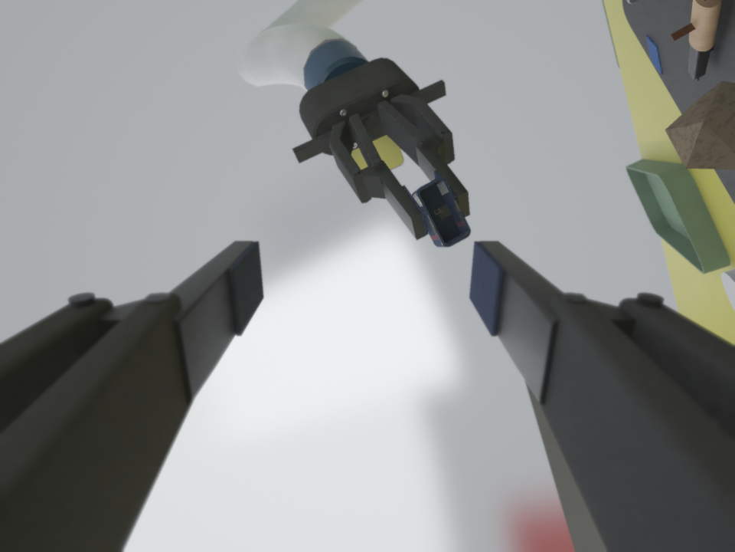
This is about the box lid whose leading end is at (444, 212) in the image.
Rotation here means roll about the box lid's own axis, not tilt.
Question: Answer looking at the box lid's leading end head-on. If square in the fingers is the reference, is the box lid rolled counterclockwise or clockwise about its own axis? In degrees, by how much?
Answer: counterclockwise, 3°
